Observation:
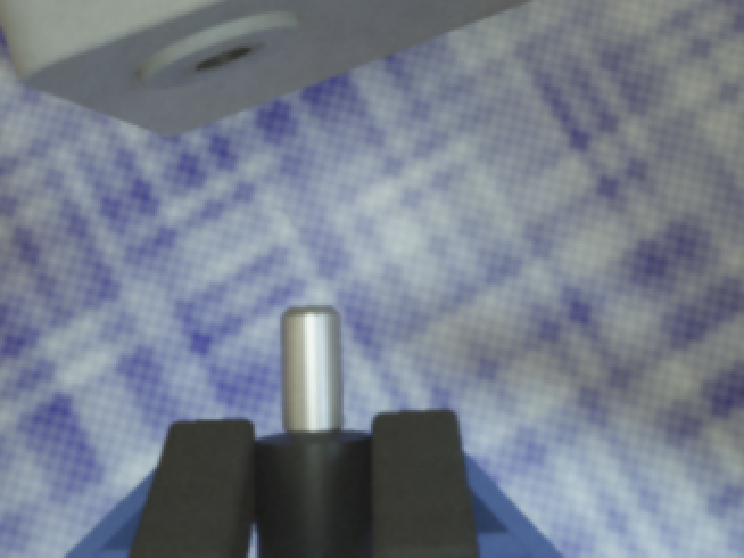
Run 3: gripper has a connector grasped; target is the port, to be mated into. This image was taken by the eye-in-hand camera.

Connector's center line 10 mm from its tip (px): [313, 424]
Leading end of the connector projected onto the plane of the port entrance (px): [219, 51]
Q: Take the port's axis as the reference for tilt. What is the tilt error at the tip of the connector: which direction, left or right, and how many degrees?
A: Right, 19°
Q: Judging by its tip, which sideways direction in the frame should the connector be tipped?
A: Left
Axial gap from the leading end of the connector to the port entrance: 24.9 mm
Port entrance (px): [223, 58]
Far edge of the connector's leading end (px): [309, 305]
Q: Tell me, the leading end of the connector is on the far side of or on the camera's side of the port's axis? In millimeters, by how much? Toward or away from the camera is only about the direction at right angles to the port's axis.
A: 3.9 mm to the camera's side
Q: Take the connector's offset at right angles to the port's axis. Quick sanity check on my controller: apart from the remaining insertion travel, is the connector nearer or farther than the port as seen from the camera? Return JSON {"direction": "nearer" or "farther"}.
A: {"direction": "nearer"}
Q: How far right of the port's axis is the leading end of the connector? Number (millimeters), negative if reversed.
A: -0.2
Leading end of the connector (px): [310, 305]
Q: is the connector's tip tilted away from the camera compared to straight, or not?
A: yes
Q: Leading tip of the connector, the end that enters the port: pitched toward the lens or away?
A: Away
